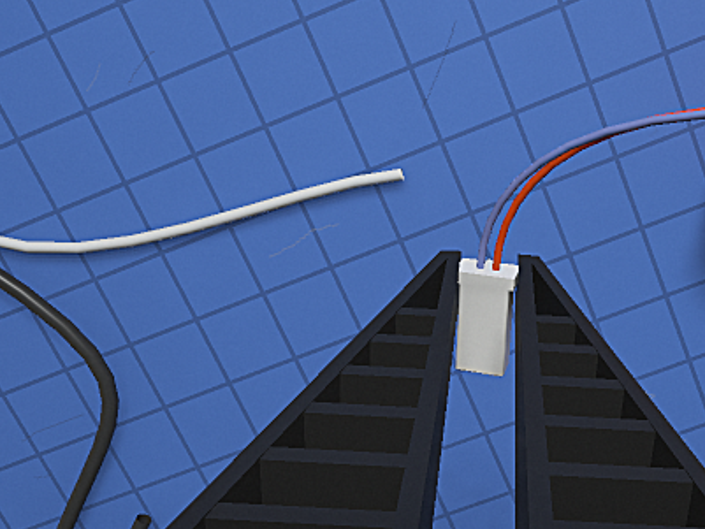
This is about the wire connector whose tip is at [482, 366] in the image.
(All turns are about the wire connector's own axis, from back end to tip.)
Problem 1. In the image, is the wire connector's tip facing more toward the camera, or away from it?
Away

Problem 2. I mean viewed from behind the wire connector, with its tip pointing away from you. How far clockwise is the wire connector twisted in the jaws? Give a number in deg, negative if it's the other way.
12

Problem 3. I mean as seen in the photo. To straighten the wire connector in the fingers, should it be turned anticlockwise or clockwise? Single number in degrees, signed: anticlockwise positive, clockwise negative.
12
